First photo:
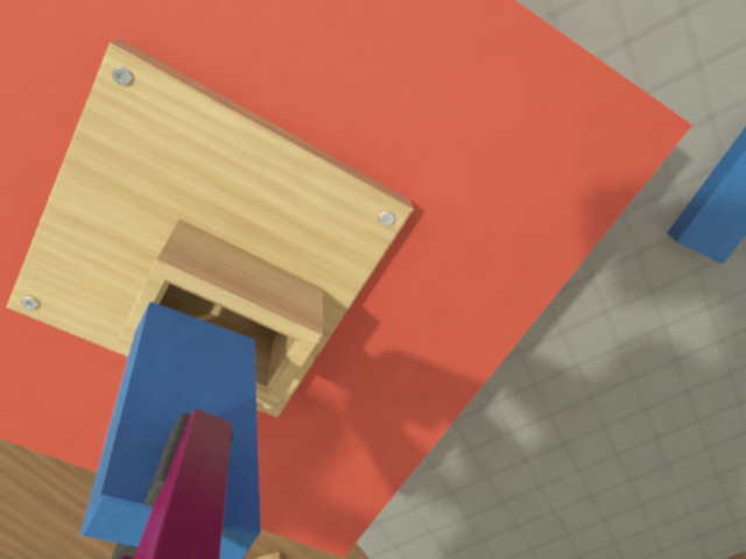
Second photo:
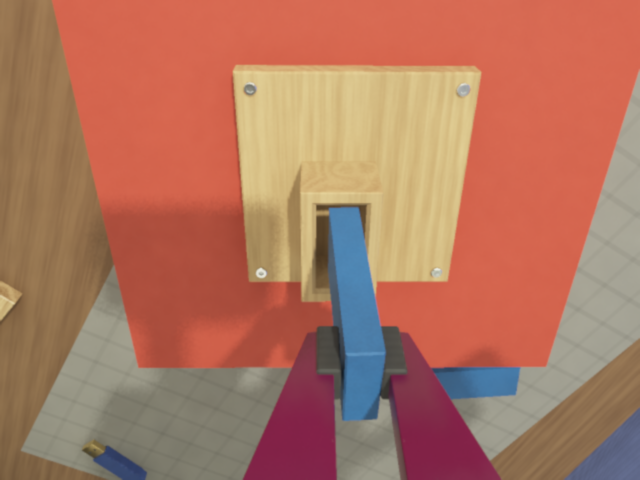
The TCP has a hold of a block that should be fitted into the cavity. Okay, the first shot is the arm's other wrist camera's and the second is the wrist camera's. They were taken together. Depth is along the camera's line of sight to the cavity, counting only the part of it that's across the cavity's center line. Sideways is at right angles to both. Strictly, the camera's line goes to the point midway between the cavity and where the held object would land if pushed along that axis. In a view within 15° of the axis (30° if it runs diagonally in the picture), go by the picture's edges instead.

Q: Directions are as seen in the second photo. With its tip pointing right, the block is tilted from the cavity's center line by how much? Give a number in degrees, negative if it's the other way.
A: -2
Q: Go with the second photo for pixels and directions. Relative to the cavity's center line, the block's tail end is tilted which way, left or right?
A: Right
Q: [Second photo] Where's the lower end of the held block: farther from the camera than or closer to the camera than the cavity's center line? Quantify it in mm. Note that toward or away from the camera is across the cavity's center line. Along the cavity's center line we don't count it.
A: Closer, 6 mm
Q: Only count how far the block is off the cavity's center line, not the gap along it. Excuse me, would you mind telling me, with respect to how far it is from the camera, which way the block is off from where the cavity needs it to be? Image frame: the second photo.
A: Too near the camera
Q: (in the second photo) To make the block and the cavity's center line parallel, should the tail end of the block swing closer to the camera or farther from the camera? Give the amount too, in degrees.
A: Closer, 7°
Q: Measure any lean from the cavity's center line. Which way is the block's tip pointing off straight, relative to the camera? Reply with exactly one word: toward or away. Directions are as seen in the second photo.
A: toward
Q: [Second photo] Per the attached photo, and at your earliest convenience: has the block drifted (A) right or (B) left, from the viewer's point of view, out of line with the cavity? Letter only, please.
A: A
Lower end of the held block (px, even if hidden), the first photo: [196, 334]
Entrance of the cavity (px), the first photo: [219, 340]
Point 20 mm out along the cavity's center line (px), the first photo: [205, 389]
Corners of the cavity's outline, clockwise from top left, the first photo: [168, 285], [295, 342], [266, 389], [141, 337]
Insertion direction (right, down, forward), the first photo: [-0.06, -0.46, 0.89]
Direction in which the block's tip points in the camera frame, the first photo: [-0.18, -0.47, 0.86]
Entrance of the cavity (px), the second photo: [340, 250]
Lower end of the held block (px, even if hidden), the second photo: [342, 239]
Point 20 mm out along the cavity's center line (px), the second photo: [342, 285]
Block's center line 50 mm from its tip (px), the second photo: [358, 359]
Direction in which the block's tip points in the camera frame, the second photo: [-0.05, -0.62, 0.79]
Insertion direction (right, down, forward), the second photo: [-0.01, -0.52, 0.85]
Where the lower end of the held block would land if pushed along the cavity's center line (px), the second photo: [342, 235]
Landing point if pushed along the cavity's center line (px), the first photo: [198, 329]
